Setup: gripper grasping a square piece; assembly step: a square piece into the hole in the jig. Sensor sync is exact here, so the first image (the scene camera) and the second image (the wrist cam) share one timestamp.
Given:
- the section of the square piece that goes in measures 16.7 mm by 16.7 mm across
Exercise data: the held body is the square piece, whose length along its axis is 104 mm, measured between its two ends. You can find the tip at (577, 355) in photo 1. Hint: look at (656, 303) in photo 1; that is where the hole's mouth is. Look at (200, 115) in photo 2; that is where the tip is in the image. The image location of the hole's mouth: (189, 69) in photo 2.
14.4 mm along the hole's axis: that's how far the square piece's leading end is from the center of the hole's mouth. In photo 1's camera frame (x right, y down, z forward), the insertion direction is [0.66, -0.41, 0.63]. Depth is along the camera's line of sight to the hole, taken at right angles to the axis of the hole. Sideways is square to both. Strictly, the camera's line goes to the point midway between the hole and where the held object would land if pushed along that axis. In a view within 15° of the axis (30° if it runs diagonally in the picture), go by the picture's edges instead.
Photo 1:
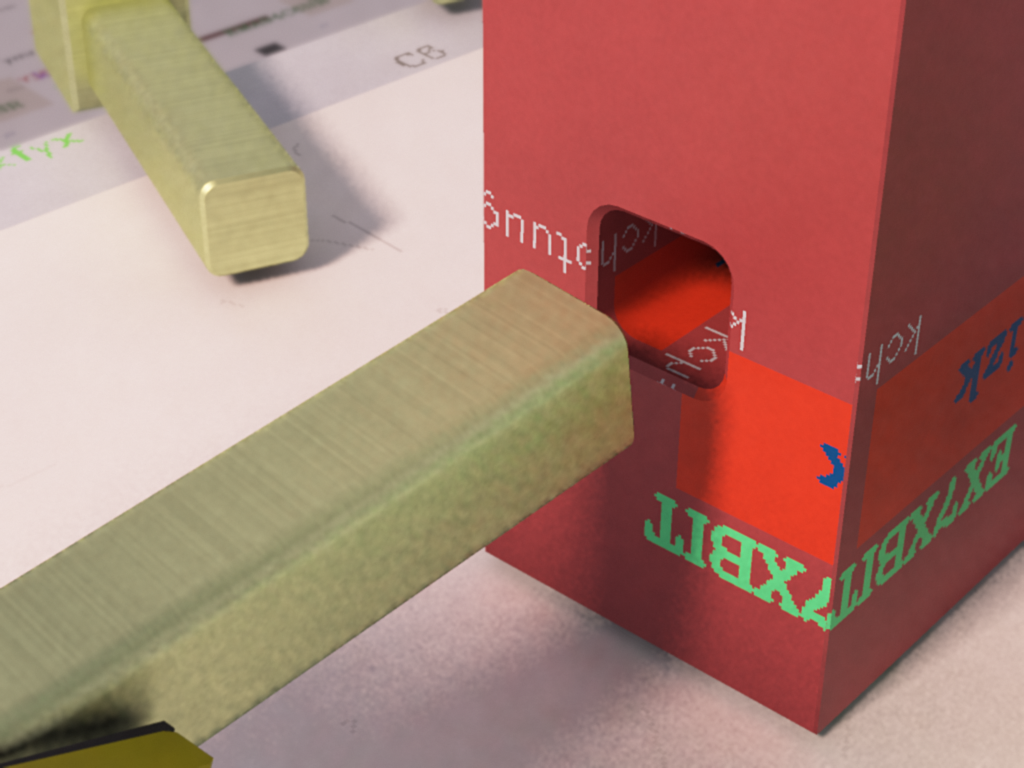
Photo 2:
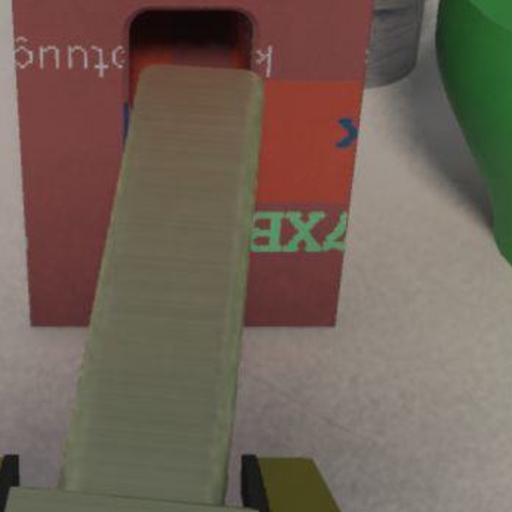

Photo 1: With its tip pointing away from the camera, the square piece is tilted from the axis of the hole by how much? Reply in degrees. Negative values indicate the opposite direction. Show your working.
Tip at (577, 355)
50 mm back along its center line: (176, 617)
If it were straight, that would be at (209, 591)
The difference has a component of 50.4 px farther from the camera
At about 5.39 px/mm, that's 50.4 / 5.39 = 9.4 mm
Its tail end leans asin(9.4 / 50) = 11° that way, so its tip points closer to the camera
=> -11
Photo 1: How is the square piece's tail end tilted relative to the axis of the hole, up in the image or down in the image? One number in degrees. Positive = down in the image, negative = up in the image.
0
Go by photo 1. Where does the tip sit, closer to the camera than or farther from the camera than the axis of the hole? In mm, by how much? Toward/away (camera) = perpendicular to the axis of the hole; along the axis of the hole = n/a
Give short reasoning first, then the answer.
Photo 1: tip at (577, 355), hole at (656, 303)
Photo 2: tip at (200, 115), hole at (189, 69)
Let g be the gap along the axis, d the offset away from photo 1's camera, and s the offset downward in photo 1
s ≈ 0.1 mm
In photo 1 it looks 9.6 mm out along the axis: 0.72 g + 0.69 d = 9.6
In photo 2 it looks 1.0 mm across the axis (right is positive): -0.76 d + 0.65 s = 1.0
Solving: g = 14.5 mm, d = -1.2 mm
=> Closer, 1.2 mm
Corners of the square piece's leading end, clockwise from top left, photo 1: (519, 265), (626, 326), (635, 445), (533, 381)
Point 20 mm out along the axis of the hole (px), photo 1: (535, 381)
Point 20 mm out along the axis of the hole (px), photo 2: (195, 141)
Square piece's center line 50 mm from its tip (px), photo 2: (160, 393)
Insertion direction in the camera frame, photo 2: [0.00, -0.63, 0.77]
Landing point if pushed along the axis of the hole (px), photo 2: (196, 64)
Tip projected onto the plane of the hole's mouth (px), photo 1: (663, 300)
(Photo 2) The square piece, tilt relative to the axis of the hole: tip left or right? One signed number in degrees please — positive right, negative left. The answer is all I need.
8
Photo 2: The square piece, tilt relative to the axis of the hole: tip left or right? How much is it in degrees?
Right, 8°
